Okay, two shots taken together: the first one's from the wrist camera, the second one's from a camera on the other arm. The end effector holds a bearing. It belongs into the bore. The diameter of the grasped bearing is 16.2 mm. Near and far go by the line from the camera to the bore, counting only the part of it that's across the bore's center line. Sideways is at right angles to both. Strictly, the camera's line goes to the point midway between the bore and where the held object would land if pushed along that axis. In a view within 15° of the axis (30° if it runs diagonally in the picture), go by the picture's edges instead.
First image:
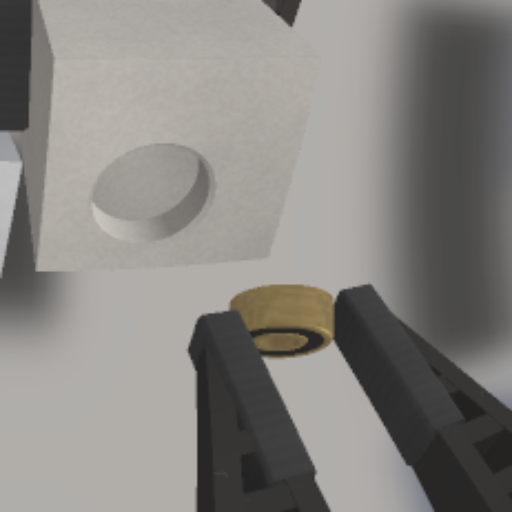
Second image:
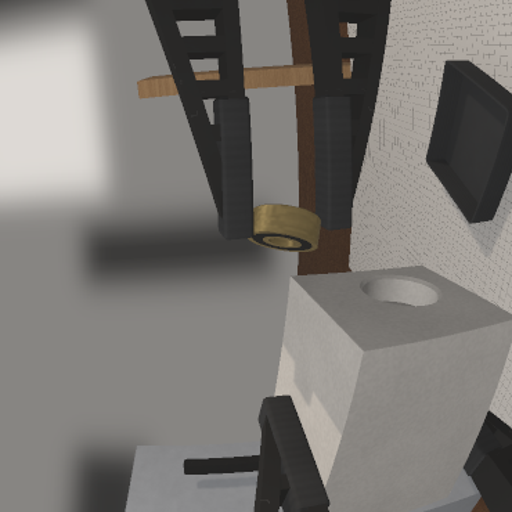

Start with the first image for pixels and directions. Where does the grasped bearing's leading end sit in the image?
(281, 305)
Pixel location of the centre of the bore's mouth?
(152, 199)
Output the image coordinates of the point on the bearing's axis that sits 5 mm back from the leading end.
(279, 335)
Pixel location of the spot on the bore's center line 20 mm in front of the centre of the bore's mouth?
(189, 299)
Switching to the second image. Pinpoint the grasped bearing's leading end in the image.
(282, 242)
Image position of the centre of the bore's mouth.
(401, 289)
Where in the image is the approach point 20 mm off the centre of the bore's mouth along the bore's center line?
(413, 192)
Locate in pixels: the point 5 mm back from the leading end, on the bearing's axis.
(285, 221)
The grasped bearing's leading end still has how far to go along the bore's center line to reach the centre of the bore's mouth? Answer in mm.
6 mm
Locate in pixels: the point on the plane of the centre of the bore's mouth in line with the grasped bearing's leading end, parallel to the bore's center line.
(279, 269)
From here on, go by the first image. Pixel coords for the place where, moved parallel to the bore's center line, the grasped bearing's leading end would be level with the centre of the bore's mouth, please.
(267, 277)
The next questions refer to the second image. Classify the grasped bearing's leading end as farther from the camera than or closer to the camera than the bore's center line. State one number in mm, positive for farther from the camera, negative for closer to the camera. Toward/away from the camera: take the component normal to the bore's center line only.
5
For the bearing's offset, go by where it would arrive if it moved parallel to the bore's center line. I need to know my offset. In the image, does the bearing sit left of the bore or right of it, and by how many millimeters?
Left of it, 27 mm
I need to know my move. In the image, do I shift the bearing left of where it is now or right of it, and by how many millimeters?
Right of it, 27 mm
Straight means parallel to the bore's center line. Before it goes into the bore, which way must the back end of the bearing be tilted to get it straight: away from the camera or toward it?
The back end must be tilted 29° toward the camera.
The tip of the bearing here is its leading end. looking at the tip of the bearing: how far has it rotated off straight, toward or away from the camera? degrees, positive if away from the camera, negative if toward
-29°
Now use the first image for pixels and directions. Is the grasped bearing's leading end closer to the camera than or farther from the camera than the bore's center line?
farther
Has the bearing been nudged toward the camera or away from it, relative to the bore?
Away from it
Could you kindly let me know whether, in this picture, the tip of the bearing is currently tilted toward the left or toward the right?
The tip is tilted toward the right.
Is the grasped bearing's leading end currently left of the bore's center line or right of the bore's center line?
right
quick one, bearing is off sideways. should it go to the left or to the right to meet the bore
to the left
